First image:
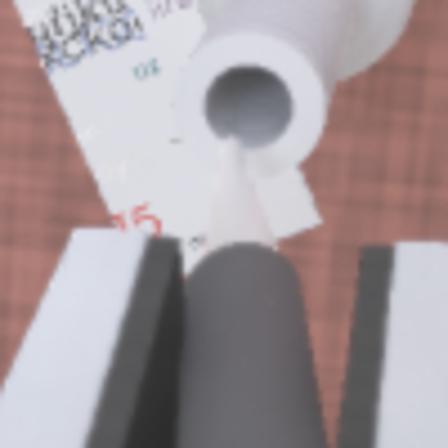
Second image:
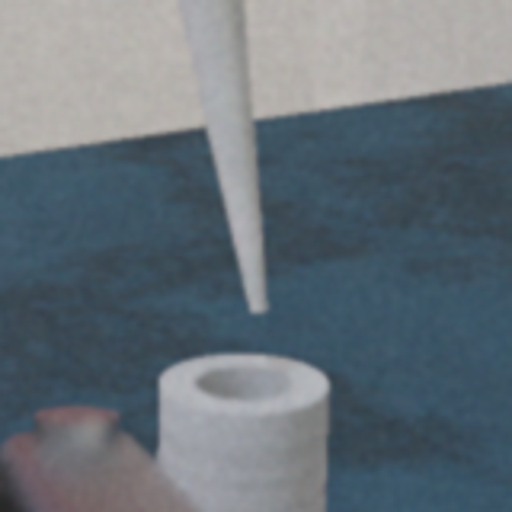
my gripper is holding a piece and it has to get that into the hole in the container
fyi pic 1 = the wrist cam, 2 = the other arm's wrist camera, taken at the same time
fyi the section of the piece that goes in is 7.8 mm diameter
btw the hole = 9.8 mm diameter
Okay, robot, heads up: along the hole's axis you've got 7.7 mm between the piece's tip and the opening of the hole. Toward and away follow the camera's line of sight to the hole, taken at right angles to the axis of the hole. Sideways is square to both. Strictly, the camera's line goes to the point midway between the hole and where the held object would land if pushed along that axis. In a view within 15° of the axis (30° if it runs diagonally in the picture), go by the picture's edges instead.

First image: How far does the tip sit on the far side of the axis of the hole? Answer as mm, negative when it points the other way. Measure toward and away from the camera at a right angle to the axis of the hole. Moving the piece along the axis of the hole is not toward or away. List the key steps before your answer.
The first image: tip at (231, 143), hole at (248, 107)
The second image: tip at (259, 310), hole at (243, 383)
Let g be the gap along the axis, d the offset away from the first image's camera, and s the offset to the right in the first image
s ≈ -0.1 mm
In the first image it looks 4.1 mm out along the axis: 0.37 g + 0.93 d = 4.1
In the second image it looks 7.3 mm out along the axis: 0.93 g + 0.11 d + 0.34 s = 7.3
Solving: g = 7.7 mm, d = 1.3 mm
Final answer: 1.3
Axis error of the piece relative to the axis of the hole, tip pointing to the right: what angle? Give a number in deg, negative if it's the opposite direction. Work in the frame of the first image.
-8
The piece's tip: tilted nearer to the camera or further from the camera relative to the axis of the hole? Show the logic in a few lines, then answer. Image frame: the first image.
Tip at (231, 143)
50 mm back along its center line: (245, 344)
If it were straight, that would be at (122, 389)
The difference has a component of 80.7 px nearer to the camera
At about 12.48 px/mm, that's 80.7 / 12.48 = 6.5 mm
Its back end leans asin(6.5 / 50) = 7° that way, so its tip points further from the camera
Final answer: further
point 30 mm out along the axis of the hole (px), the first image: (199, 220)
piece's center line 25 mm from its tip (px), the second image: (220, 60)
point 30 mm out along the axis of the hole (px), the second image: (248, 89)
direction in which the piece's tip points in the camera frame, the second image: [0.19, 0.95, 0.23]
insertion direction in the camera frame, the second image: [0.04, 0.93, 0.36]
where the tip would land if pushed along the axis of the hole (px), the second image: (257, 382)
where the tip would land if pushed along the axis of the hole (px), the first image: (242, 118)
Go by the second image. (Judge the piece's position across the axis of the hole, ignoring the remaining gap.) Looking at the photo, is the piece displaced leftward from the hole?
No
